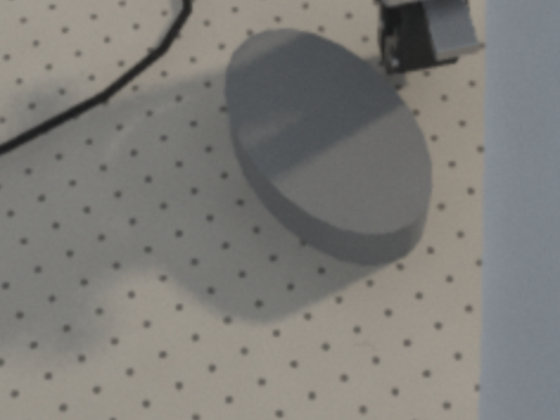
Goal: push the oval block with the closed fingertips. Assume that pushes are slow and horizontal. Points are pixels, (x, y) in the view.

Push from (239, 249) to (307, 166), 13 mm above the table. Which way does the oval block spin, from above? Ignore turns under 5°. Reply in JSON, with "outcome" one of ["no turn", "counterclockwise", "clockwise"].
{"outcome": "no turn"}
